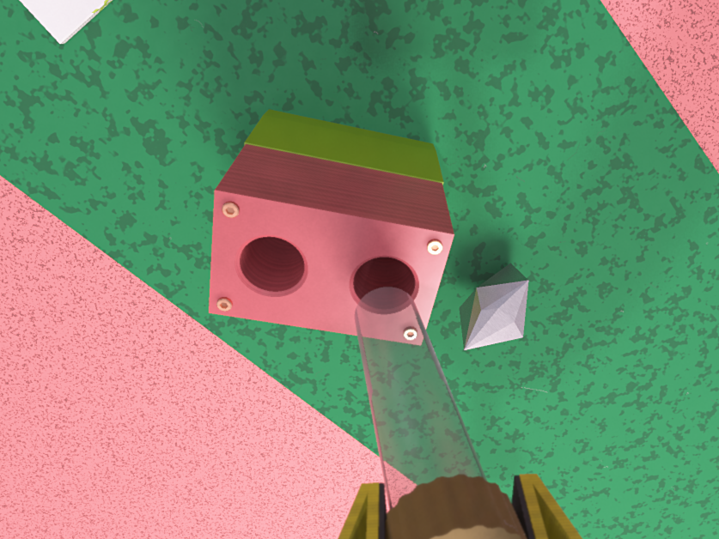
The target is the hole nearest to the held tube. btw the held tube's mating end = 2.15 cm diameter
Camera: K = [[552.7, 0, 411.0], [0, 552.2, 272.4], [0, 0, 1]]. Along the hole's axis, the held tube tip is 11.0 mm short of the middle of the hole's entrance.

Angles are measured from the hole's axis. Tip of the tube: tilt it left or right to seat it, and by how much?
Right by 8°
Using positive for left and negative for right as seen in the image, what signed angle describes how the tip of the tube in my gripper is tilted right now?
8°
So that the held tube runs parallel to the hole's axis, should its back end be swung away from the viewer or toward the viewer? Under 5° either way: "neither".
Away
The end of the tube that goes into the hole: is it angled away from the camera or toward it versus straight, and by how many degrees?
Away from the camera, 7°
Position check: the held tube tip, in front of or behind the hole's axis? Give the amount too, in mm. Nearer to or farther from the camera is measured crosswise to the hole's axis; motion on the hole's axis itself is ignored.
Behind, 4.4 mm
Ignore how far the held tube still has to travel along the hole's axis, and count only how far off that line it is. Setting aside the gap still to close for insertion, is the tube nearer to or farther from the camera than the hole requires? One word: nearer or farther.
farther
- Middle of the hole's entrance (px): [384, 285]
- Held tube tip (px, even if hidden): [385, 313]
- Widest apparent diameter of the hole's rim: 62 px
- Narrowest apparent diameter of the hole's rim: 52 px
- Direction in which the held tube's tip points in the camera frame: [-0.18, -0.41, 0.89]
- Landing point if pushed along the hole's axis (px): [385, 296]
